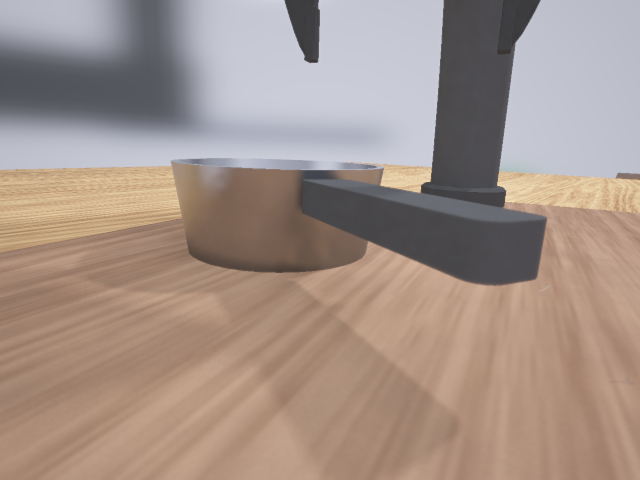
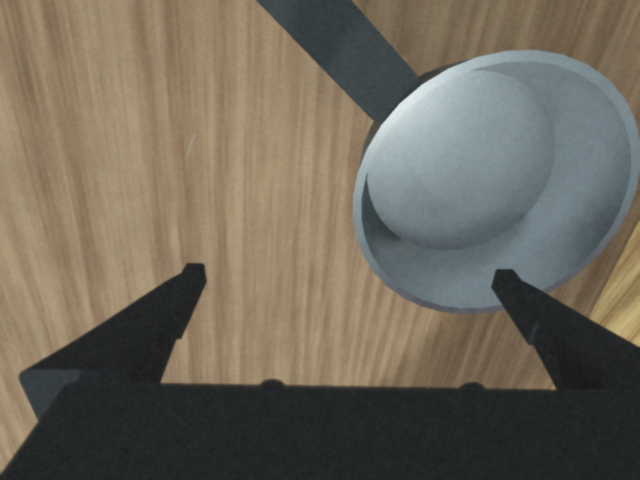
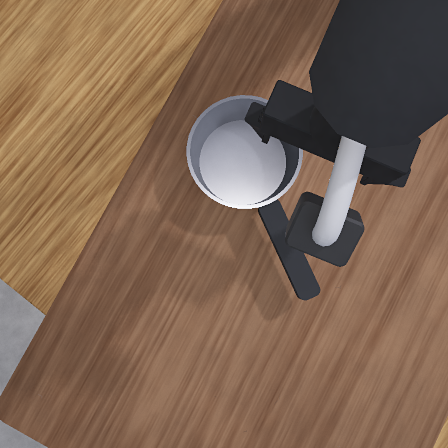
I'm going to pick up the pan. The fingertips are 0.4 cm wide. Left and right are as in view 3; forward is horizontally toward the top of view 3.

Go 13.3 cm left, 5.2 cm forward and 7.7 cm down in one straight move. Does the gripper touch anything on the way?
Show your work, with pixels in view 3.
Path of the gripper's tip: (314, 160) to (171, 129)
Height above the table: 9.9 cm to 2.2 cm
Nothing is in the way.
Answer: No.
